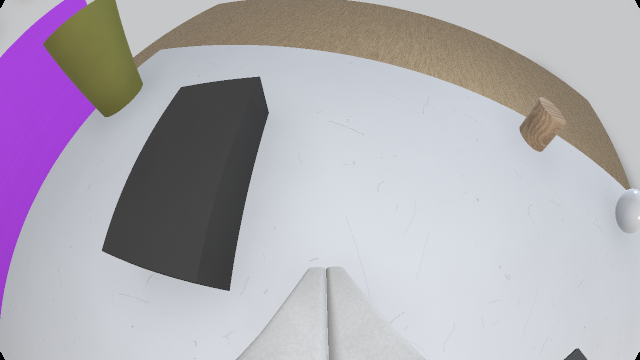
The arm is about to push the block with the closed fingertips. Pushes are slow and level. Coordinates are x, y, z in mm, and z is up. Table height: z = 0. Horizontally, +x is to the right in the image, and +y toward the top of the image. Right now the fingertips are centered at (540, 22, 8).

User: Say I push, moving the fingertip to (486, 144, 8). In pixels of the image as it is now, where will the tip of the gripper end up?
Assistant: (245, 83)

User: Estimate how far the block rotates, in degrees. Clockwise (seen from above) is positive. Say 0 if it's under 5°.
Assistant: -20
